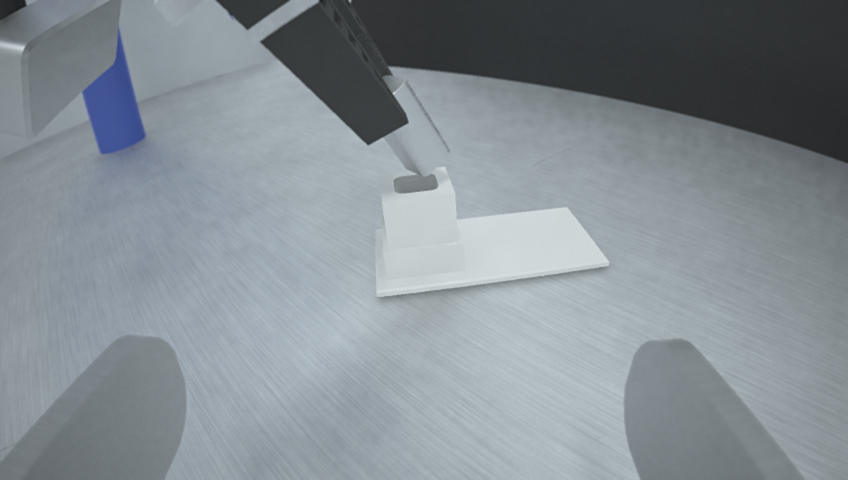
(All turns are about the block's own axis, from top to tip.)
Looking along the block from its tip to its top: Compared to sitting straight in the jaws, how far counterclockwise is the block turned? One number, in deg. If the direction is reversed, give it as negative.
-32
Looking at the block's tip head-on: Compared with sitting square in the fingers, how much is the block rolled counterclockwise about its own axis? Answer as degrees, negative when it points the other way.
-32
